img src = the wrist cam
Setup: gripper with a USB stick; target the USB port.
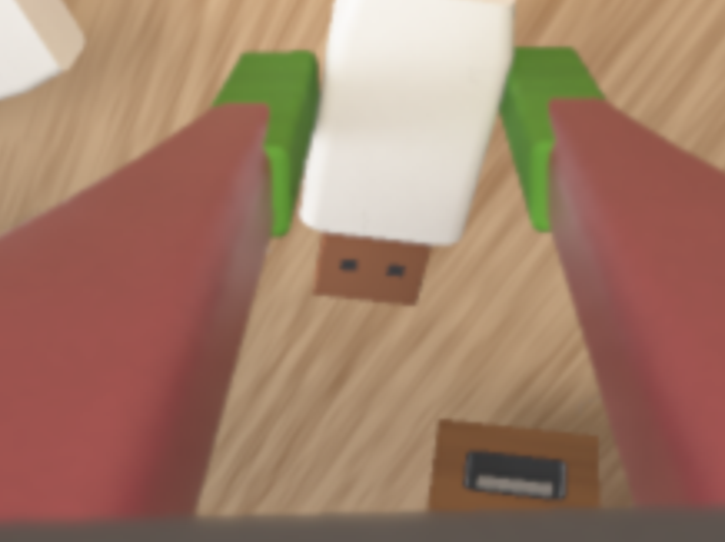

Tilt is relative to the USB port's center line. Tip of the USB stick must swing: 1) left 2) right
2
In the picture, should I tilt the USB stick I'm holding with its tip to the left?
No
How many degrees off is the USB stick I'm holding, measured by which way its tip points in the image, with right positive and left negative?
-11°
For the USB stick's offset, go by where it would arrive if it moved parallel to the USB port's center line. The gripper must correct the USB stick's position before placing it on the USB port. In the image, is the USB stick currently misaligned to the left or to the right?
To the left
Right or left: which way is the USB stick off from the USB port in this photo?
It's off to the left.
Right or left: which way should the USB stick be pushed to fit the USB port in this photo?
It should be pushed to the right.
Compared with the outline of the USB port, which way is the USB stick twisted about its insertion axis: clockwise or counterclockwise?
It's twisted counterclockwise.
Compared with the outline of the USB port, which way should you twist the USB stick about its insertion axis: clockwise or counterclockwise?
Twist it clockwise.
